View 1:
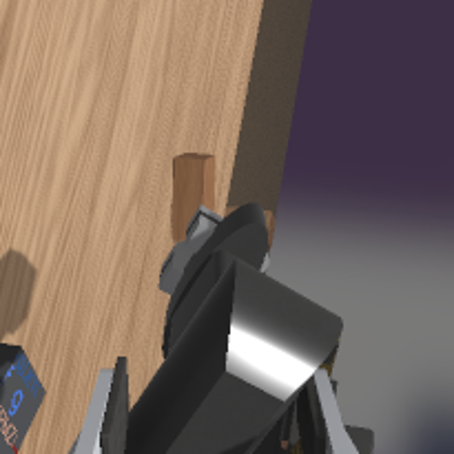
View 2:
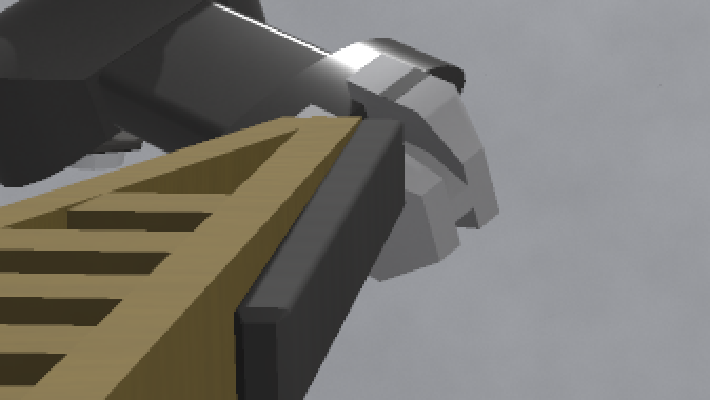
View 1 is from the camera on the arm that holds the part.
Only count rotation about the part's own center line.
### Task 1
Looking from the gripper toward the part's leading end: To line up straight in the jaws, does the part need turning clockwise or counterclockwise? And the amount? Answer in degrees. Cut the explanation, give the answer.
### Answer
31 degrees counterclockwise

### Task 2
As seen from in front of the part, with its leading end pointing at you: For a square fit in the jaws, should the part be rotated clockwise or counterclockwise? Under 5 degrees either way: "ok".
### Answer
clockwise
